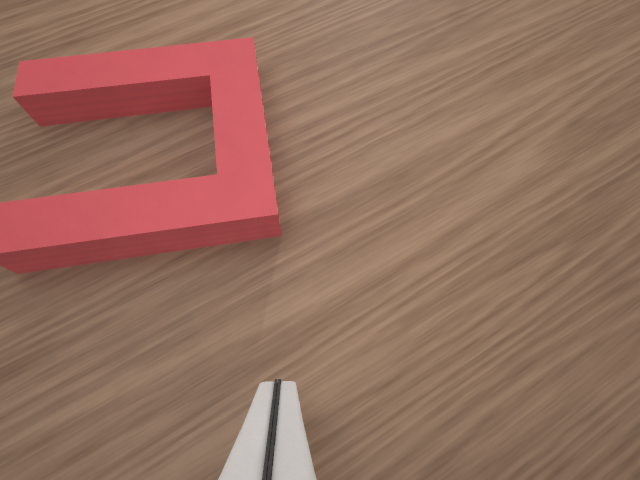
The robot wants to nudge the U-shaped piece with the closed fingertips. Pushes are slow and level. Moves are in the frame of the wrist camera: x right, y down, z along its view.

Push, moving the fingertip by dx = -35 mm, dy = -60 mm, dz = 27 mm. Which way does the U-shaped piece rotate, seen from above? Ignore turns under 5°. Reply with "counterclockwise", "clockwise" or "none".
none

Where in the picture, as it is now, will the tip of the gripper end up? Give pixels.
[189, 196]

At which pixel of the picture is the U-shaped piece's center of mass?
[165, 142]

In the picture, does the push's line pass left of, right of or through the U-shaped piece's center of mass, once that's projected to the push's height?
Through it

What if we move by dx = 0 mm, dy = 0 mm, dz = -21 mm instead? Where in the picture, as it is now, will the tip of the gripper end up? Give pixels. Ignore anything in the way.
[269, 425]
